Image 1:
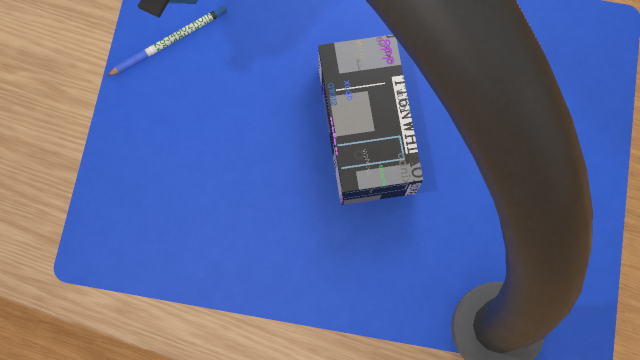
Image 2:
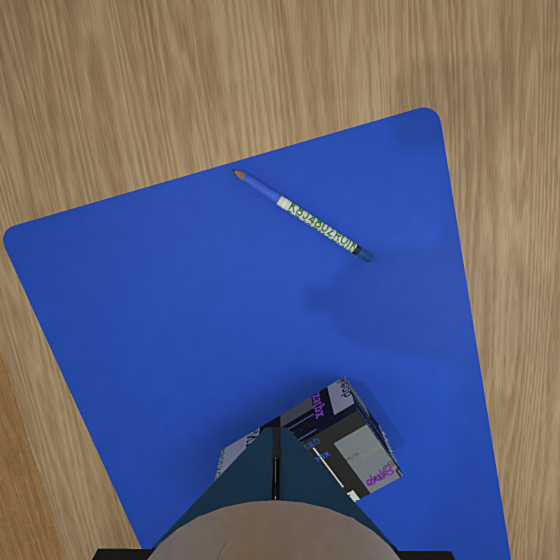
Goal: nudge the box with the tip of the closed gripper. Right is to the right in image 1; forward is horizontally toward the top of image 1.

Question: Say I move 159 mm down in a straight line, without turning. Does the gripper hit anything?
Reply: No.
